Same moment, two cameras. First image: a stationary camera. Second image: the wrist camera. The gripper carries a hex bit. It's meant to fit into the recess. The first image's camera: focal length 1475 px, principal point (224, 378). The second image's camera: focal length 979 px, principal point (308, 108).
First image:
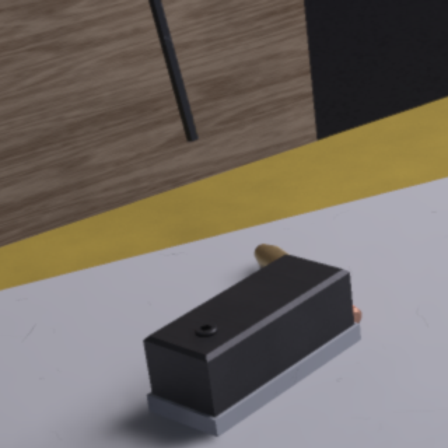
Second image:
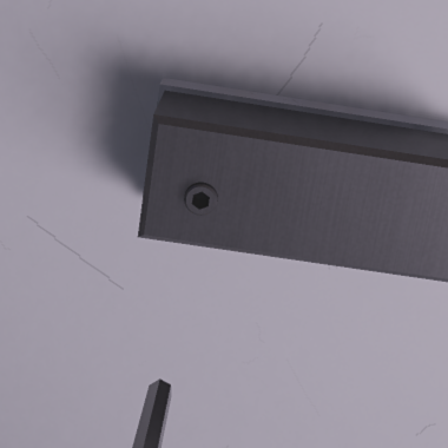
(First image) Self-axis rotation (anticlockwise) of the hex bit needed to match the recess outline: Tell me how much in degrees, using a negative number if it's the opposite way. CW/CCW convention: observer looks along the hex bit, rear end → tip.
-10

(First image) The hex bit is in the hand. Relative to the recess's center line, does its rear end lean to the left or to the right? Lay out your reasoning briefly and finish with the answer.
Tip at (193, 140)
30 mm back along its center line: (162, 28)
If it were straight, that would be at (177, 29)
The difference has a component of 15.0 px to the left
At about 3.91 px/mm, that's 15.0 / 3.91 = 3.8 mm
Its rear end leans asin(3.8 / 30) = 7° that way, so its tip points to the right
Answer: left

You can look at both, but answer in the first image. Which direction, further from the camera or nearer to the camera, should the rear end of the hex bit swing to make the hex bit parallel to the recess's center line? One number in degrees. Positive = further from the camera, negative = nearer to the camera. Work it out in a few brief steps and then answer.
If it were straight, the hex bit would be seen about 70° from end-on
It's seen about 79° from end-on
Its rear end leans 79 - 70 = 9° further from the camera, so its tip points nearer to the camera
Answer: -9

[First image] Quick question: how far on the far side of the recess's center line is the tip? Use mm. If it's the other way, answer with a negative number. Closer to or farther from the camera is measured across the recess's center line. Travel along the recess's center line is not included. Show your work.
The first image: tip at (193, 140), recess at (205, 327)
The second image: tip at (160, 390), recess at (200, 200)
Let g be the gap along the axis, d the offset away from the first image's camera, and s the offset to the right in the first image
s ≈ 3.8 mm
In the first image it looks 49.4 mm out along the axis: 0.89 g + 0.46 d = 49.4
In the second image it looks 26.4 mm out along the axis: 0.37 g - 0.72 d + 0.59 s = 26.4
Solving: g = 57.6 mm, d = -4.0 mm
Answer: -4.0
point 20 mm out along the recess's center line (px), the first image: (196, 264)
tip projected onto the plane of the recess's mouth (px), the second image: (196, 227)
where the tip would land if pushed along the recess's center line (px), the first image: (219, 332)
